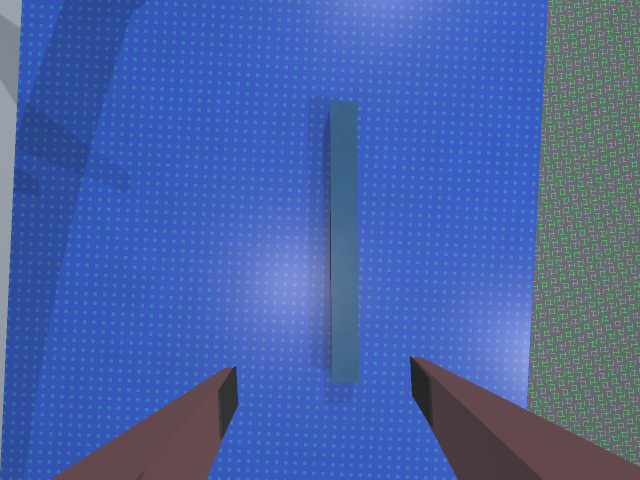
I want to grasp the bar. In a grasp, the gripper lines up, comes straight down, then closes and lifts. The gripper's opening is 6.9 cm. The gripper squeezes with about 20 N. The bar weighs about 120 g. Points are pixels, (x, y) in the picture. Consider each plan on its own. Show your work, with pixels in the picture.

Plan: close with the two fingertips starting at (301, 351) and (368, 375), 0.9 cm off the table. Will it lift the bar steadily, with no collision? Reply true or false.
Way in: clear.
The fingers overlap it by 1.2 cm from their tips.
Width at the pads: 3.1 cm
Once gripped, the pads press on it about 10° from head-on.
Weight: about 120 g
Center of mass: (343, 241), 12.0 cm horizontally from the middle of where it's gripped
That's more twist than the pads can resist.
Answer: false

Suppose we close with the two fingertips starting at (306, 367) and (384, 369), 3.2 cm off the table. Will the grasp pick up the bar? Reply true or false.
Way in: clear.
Between the pads: nothing. They close 1.1 cm short of it.
Answer: false

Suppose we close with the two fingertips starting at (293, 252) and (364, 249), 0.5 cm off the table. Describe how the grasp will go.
Way in: clear.
The fingers overlap it by 1.6 cm from their tips.
Width at the pads: 2.5 cm
Once gripped, the pads press on it head-on.
Weight: about 120 g
Center of mass: (343, 241), 0.8 cm horizontally from the middle of where it's gripped
The pads can hold that.
Answer: It's held firmly, and lifts cleanly.

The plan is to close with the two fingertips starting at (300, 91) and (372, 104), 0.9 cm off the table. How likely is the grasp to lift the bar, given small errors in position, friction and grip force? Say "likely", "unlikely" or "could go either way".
Way in: clear.
The fingers overlap it by 1.2 cm from their tips.
They only catch its edge, so the first finger pushes it aside.
Answer: unlikely

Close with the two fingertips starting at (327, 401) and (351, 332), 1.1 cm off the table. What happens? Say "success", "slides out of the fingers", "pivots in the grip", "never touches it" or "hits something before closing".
Way in: a finger hits the bar at (358, 337).
Answer: hits something before closing

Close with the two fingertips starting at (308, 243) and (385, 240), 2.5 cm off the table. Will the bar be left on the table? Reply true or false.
Way in: clear.
Between the pads: nothing. They close 0.4 cm short of it.
Answer: true

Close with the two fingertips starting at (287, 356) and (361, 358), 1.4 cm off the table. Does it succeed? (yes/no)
Way in: clear.
The fingers overlap it by 0.7 cm from their tips.
Width at the pads: 2.5 cm
Once gripped, the pads press on it head-on.
Weight: about 120 g
Center of mass: (343, 241), 11.0 cm horizontally from the middle of where it's gripped
The pads can hold that.
Answer: yes

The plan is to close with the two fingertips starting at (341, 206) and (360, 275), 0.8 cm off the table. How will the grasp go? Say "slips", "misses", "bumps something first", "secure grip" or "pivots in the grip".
Way in: a finger hits the bar at (353, 279).
Answer: bumps something first
